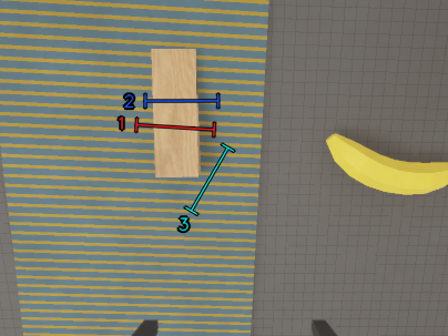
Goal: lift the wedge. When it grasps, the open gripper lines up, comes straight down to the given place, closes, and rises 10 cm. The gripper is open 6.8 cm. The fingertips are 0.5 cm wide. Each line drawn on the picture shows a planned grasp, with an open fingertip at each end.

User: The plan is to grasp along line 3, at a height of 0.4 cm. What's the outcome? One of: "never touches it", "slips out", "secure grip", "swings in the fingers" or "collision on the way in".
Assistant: never touches it
